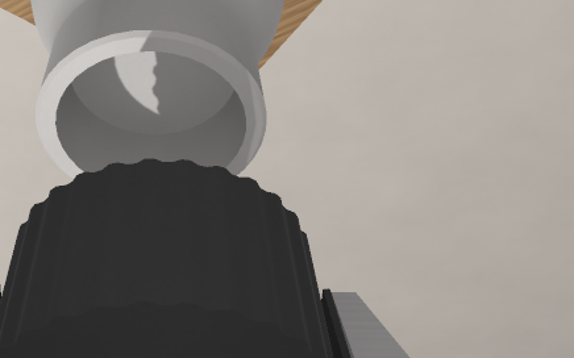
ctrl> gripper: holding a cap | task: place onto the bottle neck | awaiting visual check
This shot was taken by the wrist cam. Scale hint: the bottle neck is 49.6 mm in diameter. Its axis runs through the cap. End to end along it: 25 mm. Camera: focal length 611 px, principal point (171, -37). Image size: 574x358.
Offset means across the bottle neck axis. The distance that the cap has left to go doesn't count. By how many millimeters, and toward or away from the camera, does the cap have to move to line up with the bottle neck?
13.3 mm toward the camera.
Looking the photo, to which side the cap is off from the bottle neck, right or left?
Right
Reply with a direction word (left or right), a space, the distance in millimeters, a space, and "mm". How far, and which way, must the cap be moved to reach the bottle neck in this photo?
left 3.2 mm
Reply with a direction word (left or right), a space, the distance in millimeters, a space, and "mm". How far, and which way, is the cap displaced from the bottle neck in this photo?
right 3.2 mm
